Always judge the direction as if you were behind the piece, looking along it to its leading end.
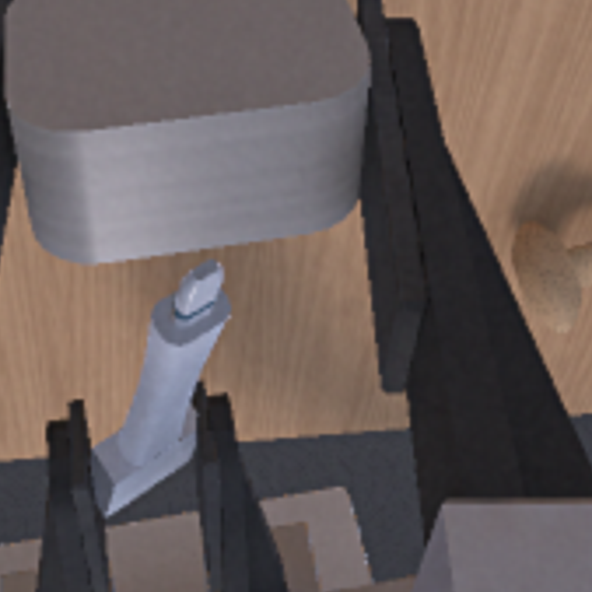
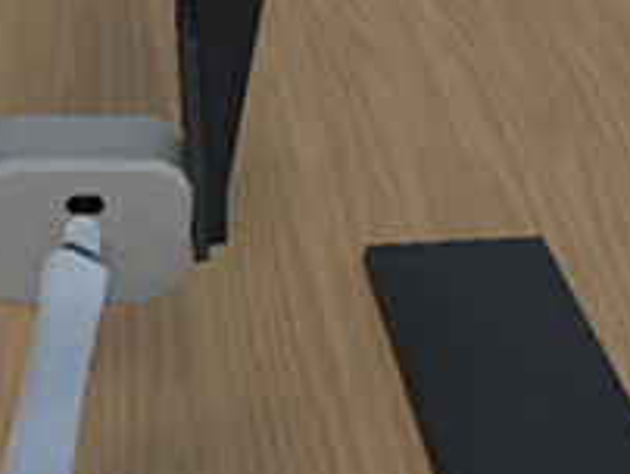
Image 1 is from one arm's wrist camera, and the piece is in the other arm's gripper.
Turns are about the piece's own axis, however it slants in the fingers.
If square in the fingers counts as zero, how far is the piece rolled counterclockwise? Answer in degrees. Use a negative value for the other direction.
-26
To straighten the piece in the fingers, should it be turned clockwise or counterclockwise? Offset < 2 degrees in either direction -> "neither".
counterclockwise
